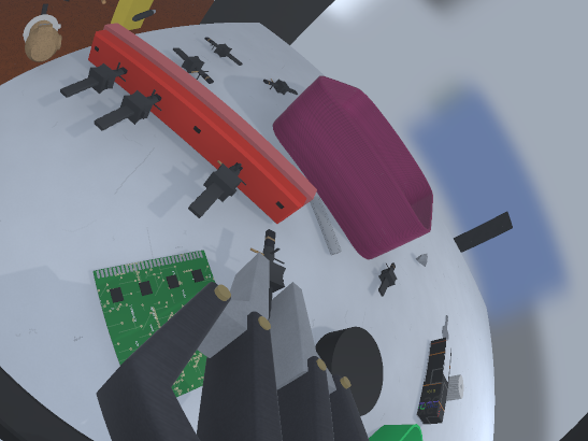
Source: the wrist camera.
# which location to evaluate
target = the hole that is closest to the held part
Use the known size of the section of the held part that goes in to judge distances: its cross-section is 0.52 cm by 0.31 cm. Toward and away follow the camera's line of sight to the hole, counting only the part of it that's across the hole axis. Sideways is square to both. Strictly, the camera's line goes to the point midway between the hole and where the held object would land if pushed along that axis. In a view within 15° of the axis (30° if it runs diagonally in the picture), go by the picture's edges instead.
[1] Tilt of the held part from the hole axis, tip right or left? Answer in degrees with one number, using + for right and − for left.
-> -19

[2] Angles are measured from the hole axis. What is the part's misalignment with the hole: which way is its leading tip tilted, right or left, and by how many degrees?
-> Left, 19 degrees

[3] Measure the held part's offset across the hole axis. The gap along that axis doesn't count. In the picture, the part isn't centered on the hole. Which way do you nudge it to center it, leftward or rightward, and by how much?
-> Leftward, 3.3 mm

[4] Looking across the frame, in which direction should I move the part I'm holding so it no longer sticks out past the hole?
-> To the left.

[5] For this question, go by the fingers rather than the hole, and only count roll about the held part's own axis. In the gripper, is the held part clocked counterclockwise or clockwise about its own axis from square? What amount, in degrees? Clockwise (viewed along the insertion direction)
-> Hard to tell from this view: somewhere between 8° clockwise and 32° counterclockwise. I'd look again from closer, or from another side.

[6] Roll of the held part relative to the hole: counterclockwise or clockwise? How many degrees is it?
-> Can't tell exactly from this view: probably between 9° clockwise and 31° counterclockwise. I'd look again from closer, or from another side.

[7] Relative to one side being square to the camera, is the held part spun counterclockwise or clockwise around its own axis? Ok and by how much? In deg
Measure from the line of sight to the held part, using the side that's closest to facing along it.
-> Unclear from this view: probably between 64° clockwise and 24° clockwise. I'd look again from closer, or from another side.
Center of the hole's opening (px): [279, 205]
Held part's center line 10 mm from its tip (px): [269, 246]
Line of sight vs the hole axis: 39°
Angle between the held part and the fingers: 34°
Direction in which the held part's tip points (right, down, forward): [0.10, -0.83, 0.55]
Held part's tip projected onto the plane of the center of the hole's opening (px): [284, 207]
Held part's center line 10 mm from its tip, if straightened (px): [264, 243]
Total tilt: 19°
